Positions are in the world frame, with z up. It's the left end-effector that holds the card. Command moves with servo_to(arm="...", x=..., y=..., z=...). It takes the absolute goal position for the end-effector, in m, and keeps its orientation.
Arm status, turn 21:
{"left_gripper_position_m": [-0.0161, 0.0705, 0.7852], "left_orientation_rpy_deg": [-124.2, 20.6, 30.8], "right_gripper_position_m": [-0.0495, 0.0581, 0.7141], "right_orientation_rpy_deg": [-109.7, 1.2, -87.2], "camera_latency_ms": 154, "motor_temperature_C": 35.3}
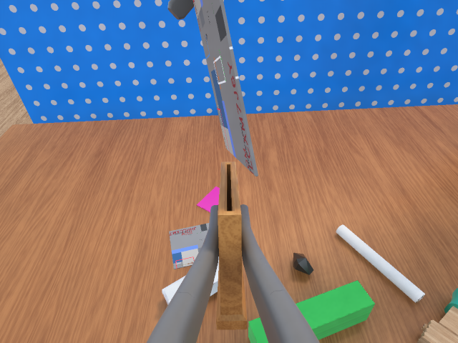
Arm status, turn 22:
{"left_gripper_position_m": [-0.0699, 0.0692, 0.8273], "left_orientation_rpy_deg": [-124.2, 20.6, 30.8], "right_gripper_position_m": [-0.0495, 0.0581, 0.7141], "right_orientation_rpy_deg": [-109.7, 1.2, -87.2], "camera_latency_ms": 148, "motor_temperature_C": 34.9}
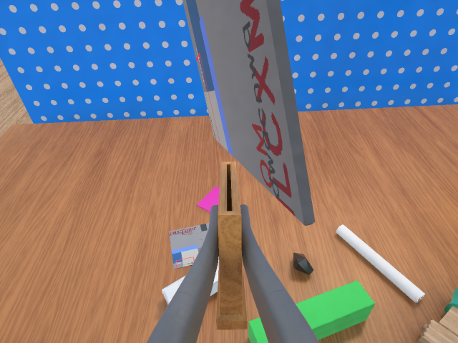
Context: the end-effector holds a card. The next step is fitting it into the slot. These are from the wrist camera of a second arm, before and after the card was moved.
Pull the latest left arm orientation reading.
[-124.2, 20.6, 30.8]
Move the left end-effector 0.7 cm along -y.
servo_to(arm="left", x=-0.0699, y=0.0622, z=0.8273)
